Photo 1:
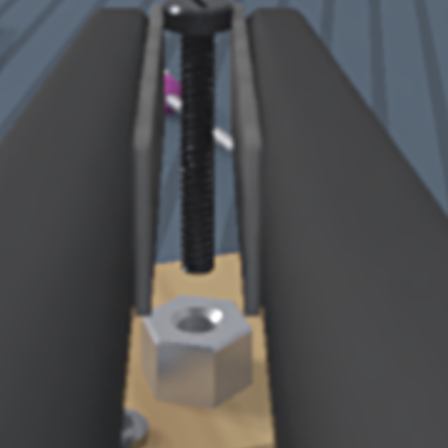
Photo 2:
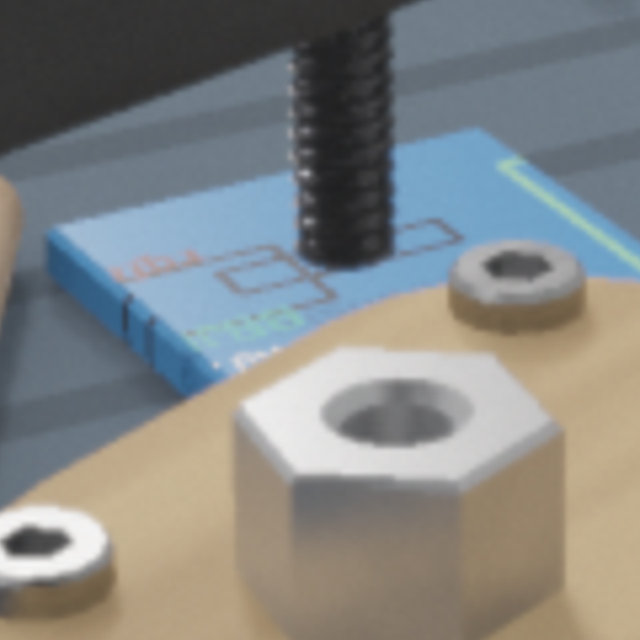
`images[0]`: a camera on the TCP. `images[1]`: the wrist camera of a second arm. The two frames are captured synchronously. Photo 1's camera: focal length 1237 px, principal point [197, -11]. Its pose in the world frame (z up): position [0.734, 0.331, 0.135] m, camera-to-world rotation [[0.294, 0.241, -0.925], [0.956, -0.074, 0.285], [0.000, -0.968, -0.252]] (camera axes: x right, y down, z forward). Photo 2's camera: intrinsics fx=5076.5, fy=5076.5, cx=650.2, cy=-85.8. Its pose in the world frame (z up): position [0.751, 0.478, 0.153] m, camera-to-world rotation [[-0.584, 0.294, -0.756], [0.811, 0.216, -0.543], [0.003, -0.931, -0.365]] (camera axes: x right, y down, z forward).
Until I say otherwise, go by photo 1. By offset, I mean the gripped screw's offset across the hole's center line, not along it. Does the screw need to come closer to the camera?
No.
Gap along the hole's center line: 7 mm
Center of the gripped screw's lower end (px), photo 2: [345, 252]
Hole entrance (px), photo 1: [196, 319]
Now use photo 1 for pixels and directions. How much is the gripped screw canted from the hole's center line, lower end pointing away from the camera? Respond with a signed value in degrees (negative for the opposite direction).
0
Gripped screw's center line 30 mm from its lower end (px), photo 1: [197, 2]
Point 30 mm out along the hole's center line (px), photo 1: [196, 64]
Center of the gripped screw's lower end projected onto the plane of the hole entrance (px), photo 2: [349, 429]
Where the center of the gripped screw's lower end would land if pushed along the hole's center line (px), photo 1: [197, 330]
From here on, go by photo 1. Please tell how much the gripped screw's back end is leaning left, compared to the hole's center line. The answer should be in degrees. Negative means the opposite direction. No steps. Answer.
0
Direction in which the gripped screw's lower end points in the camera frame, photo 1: [0.00, 0.97, 0.25]
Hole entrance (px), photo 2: [396, 412]
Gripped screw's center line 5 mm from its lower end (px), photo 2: [343, 130]
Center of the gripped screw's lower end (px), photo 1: [197, 268]
